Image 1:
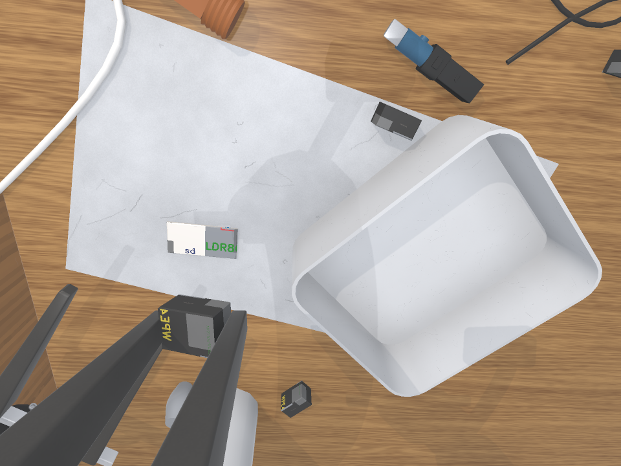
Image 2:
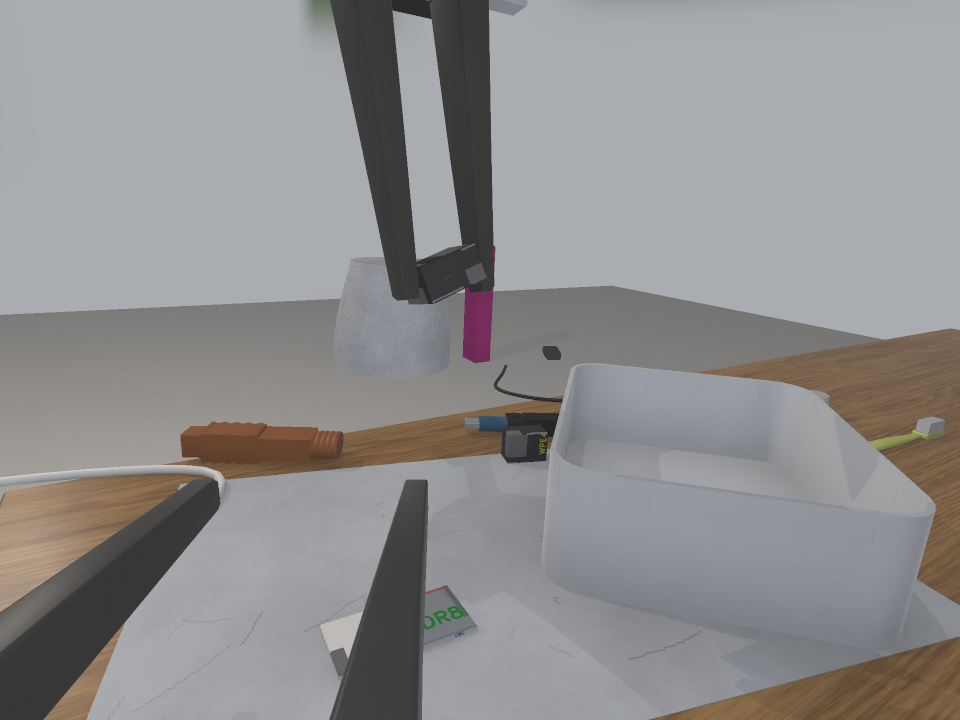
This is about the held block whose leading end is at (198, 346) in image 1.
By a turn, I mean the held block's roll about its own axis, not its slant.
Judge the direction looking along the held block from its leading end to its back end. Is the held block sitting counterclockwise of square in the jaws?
Yes

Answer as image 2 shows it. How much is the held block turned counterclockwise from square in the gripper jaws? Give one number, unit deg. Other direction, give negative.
+17
